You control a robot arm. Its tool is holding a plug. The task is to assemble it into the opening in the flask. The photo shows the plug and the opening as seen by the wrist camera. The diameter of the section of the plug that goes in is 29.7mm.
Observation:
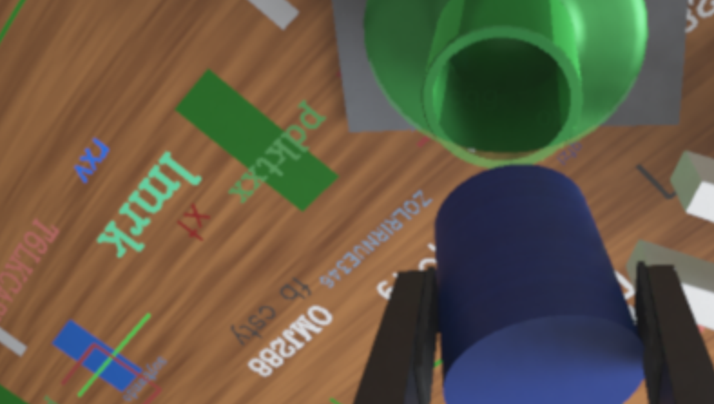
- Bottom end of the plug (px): [511, 223]
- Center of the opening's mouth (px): [501, 101]
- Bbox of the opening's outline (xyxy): [432, 37, 570, 160]
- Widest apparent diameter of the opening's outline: 138 px
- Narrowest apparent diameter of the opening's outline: 122 px
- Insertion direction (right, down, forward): [-0.02, -0.62, 0.78]
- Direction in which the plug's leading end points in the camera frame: [-0.18, -0.74, 0.65]
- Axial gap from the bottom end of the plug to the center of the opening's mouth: 44.8 mm
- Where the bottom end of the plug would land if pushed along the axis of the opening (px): [513, 109]
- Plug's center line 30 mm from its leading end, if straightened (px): [509, 336]

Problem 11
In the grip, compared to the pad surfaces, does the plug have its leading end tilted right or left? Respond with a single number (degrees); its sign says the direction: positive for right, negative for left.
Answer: -9

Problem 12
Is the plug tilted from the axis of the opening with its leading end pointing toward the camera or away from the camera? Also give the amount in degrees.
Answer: Toward, 10°

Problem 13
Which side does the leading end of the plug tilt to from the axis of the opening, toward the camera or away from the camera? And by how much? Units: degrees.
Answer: Toward, 10°

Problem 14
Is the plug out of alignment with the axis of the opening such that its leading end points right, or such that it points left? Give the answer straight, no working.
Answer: Left

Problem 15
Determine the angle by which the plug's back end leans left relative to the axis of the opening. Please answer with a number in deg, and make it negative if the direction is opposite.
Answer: -10

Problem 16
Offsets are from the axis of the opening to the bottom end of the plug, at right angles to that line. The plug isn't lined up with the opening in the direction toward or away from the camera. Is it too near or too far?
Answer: Too far
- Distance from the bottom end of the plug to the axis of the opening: 3.4 mm
